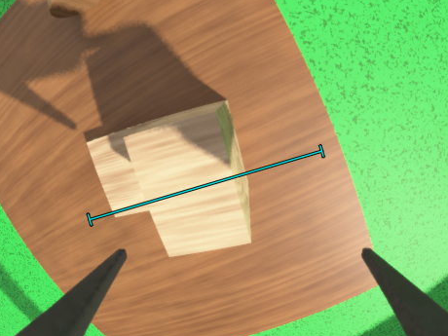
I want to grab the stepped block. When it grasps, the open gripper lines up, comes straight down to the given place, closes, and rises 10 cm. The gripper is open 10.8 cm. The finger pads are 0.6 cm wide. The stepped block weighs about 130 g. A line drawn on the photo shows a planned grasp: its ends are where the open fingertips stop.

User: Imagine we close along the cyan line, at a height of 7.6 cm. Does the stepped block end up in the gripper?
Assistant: No.
